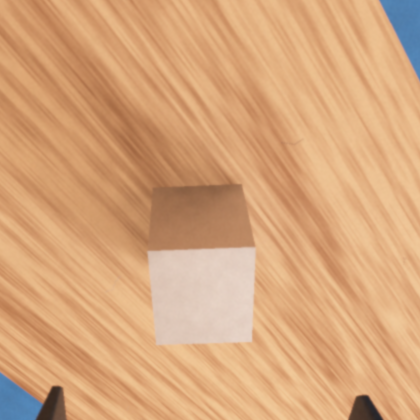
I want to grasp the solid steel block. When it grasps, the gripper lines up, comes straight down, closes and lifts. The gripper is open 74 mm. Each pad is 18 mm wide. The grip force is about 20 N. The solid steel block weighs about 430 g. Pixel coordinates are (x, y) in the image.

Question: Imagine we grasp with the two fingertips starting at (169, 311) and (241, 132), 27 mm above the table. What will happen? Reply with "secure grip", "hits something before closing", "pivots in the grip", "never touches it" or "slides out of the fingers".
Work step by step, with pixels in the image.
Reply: Way in: a finger hits the solid steel block at (155, 339).
Answer: hits something before closing
